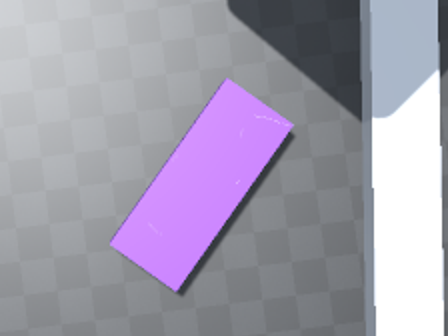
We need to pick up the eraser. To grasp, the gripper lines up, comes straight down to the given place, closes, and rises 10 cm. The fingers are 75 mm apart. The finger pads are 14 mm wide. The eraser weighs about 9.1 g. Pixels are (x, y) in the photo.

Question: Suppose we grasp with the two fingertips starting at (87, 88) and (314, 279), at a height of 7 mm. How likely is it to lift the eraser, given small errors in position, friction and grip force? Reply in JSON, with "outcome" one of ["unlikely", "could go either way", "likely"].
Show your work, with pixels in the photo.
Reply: Way in: clear.
The fingers overlap it by 4 mm from their tips.
Width at the pads: 21 mm
Once gripped, the pads press on it head-on.
Weight: about 9.1 g
Center of mass: (199, 184), 0 mm horizontally from the middle of where it's gripped
The pads can hold that.
Answer: {"outcome": "likely"}
